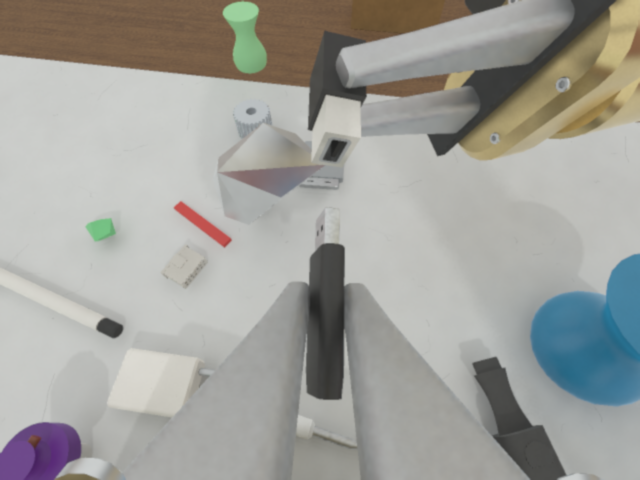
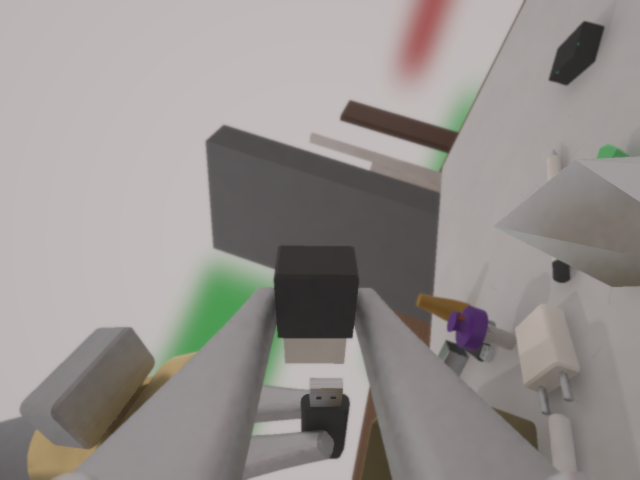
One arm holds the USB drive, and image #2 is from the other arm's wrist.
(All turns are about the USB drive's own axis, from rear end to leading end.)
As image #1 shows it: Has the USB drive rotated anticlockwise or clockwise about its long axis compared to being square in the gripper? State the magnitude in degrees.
15 deg clockwise
